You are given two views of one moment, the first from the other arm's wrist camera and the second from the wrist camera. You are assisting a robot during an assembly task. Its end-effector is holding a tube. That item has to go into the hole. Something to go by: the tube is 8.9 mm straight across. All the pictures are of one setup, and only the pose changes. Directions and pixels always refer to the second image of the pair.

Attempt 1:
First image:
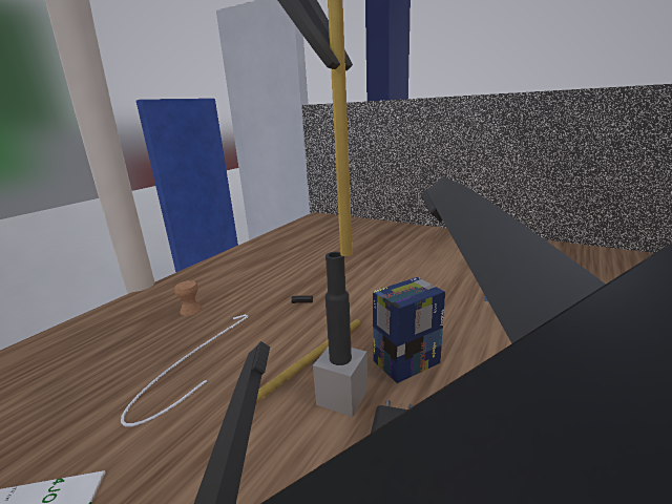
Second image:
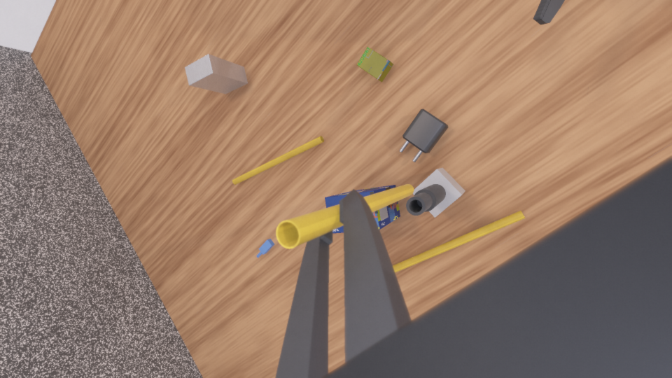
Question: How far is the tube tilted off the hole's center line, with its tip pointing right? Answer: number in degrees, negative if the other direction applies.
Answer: 0
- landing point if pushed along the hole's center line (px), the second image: (409, 189)
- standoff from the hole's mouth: 4.6 mm

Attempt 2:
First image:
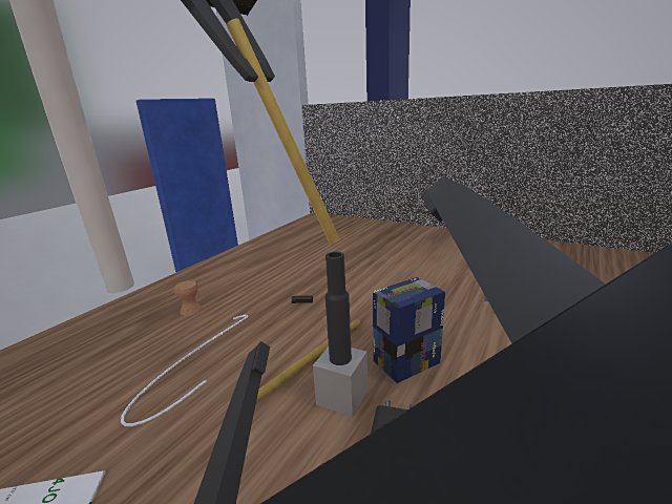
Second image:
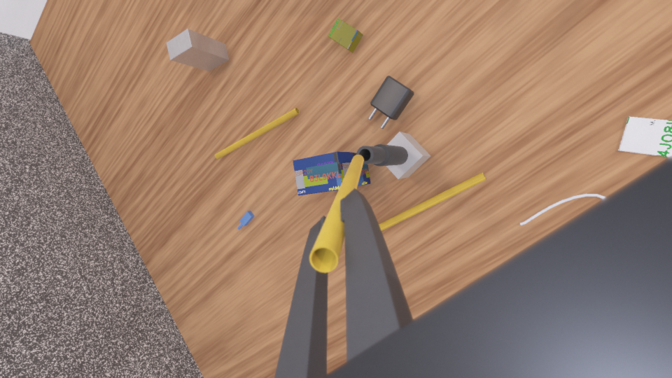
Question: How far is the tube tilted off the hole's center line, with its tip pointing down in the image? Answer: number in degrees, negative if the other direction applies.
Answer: -10
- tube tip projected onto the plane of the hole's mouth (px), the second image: (362, 160)
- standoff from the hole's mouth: 9.6 mm

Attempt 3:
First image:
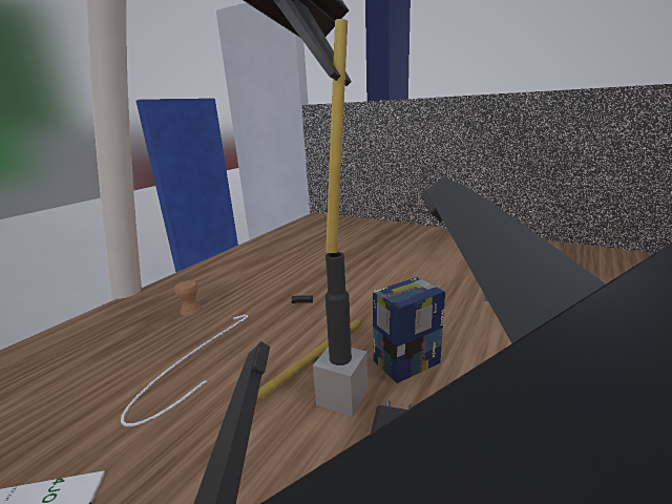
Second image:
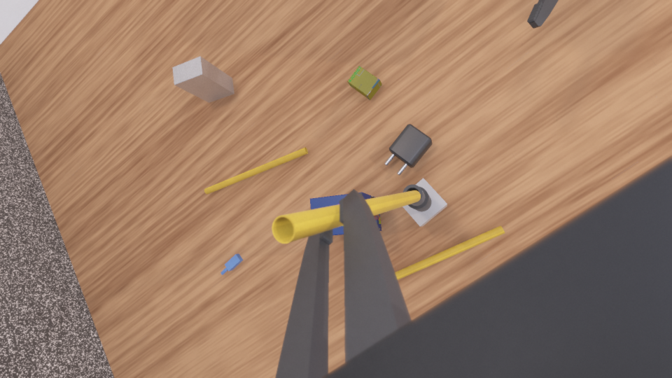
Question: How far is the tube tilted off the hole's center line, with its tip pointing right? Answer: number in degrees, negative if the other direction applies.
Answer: 9
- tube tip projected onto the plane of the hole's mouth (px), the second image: (415, 196)
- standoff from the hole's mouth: 2.2 mm

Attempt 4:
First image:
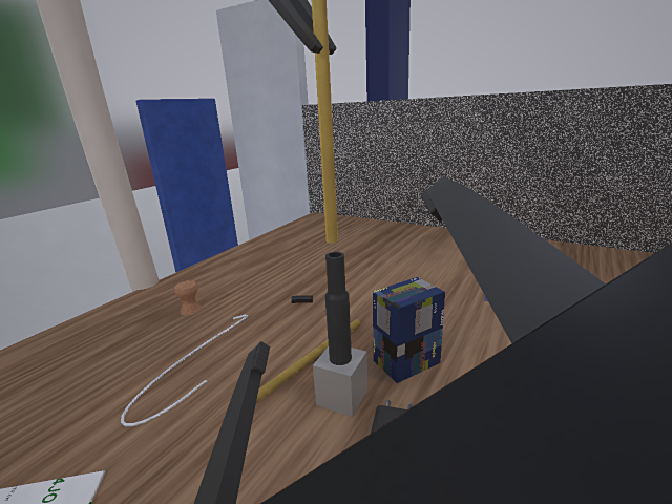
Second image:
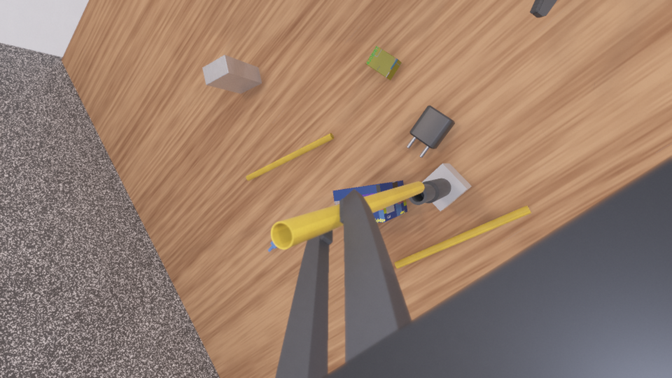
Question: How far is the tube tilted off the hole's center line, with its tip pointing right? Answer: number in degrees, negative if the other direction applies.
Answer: 1
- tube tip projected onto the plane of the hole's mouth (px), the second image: (423, 186)
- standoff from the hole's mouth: 14.6 mm
